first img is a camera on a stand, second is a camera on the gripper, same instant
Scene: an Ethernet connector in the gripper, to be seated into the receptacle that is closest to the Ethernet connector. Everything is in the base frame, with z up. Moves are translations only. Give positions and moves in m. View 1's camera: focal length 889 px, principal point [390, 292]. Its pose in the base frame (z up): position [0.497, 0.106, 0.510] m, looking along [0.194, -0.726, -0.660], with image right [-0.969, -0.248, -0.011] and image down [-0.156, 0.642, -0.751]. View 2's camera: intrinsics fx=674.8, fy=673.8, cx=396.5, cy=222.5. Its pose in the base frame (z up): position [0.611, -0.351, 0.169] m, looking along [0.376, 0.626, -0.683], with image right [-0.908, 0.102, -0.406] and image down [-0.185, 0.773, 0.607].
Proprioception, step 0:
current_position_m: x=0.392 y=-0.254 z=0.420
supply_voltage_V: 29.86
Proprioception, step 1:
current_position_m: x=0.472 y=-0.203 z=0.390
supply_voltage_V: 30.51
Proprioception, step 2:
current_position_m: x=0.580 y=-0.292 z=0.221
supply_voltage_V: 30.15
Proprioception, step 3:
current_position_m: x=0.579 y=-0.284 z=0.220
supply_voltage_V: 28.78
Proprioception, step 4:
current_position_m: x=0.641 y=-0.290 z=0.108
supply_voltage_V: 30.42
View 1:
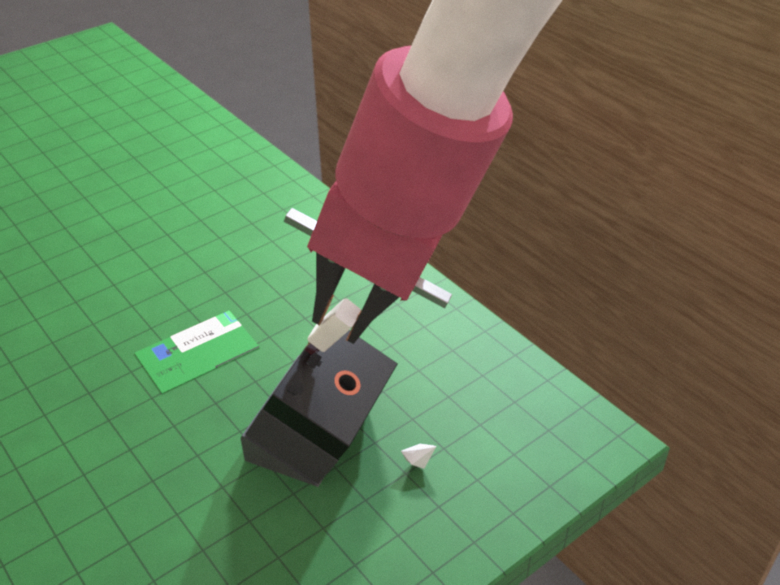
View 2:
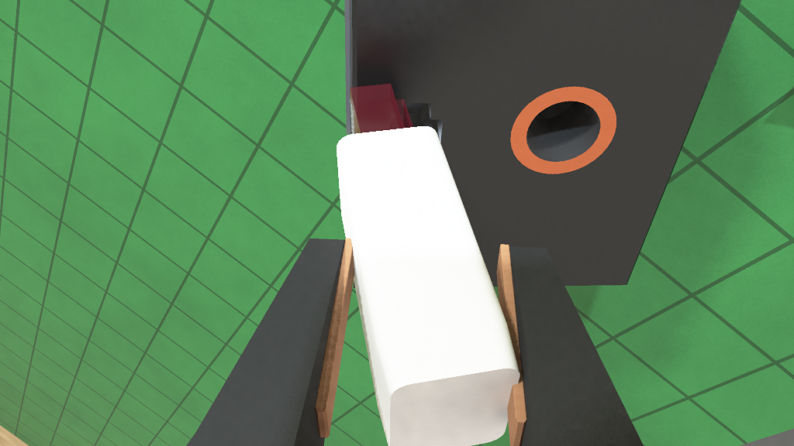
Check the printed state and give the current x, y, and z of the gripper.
x=0.641 y=-0.290 z=0.108
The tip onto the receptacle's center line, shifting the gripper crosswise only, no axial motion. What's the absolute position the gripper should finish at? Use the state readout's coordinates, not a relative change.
x=0.636 y=-0.283 z=0.105
